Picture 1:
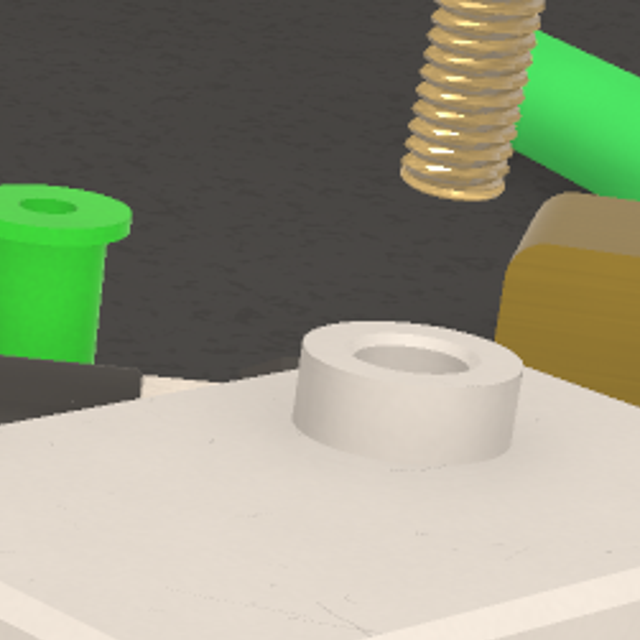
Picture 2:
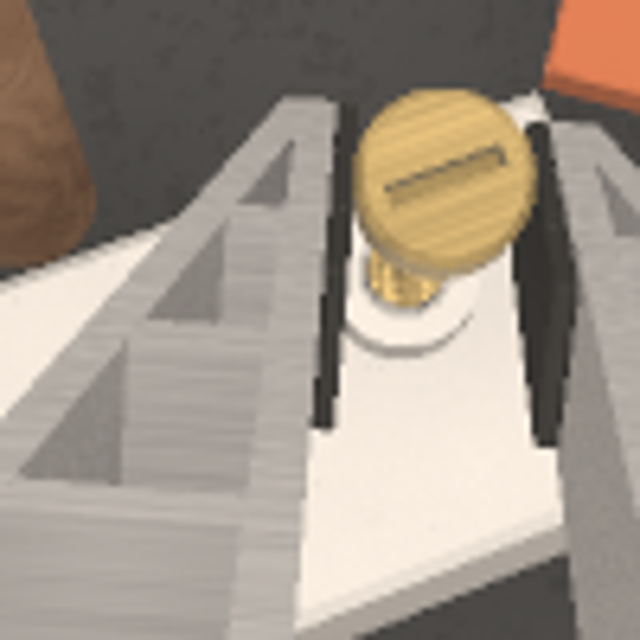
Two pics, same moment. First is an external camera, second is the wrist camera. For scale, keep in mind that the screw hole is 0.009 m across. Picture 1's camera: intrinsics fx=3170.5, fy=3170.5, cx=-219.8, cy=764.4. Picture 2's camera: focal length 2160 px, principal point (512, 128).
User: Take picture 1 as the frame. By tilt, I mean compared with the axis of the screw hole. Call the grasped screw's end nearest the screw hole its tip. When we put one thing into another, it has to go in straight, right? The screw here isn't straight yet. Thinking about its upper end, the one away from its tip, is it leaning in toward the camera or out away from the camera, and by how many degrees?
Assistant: In toward the camera, 5 degrees.
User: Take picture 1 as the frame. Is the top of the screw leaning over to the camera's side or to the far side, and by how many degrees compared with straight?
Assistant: To the camera's side, 5 degrees.
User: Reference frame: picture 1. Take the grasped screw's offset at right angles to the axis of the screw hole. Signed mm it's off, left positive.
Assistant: -1 mm
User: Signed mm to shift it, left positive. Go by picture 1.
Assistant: 1 mm
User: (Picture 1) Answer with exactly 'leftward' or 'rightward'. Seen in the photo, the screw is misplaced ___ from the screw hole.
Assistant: rightward
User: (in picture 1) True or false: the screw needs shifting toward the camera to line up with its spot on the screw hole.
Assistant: False
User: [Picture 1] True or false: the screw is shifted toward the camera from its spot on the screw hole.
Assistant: True
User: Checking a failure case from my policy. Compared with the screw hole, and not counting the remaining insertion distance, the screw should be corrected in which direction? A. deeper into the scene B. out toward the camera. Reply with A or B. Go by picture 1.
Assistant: A
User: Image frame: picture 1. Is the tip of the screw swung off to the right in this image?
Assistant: No.
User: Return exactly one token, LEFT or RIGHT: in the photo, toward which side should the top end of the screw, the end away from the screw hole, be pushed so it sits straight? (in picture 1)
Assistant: LEFT
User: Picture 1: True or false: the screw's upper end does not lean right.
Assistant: false
